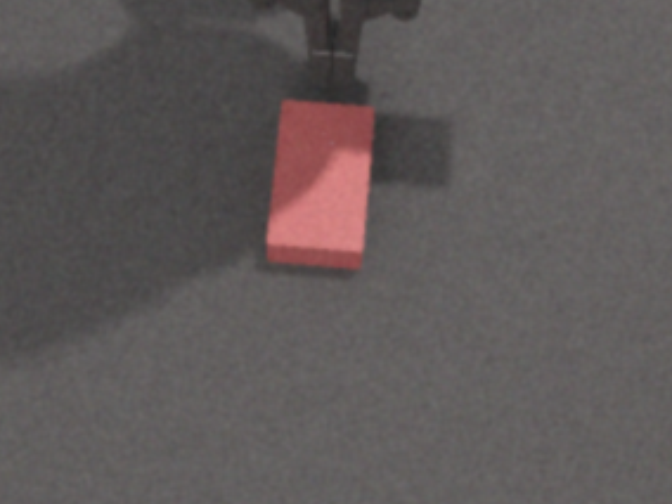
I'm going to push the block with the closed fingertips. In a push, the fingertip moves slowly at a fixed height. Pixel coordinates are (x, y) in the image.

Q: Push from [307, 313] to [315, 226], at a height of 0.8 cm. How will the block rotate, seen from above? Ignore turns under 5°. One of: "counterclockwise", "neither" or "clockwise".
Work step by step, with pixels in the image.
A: In the image, it goes mostly up.
The center of mass is at [321, 184].
The push's line passes through the center of mass.
Pushing up, through the center of mass, slides it with almost no turn.
Answer: neither
